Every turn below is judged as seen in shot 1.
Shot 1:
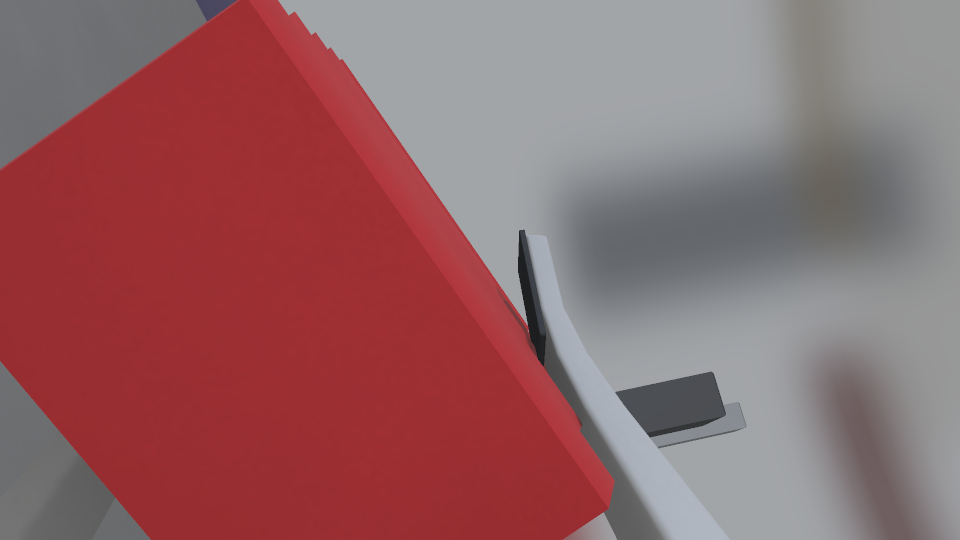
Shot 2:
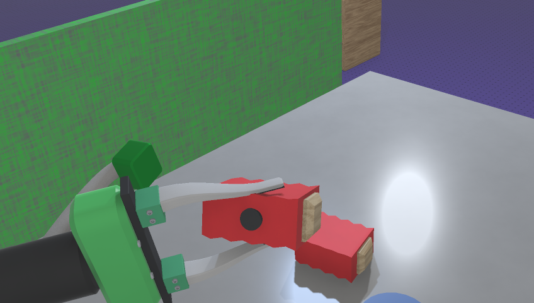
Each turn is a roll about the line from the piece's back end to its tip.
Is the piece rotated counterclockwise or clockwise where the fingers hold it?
counterclockwise
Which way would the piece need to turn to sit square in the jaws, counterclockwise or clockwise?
clockwise
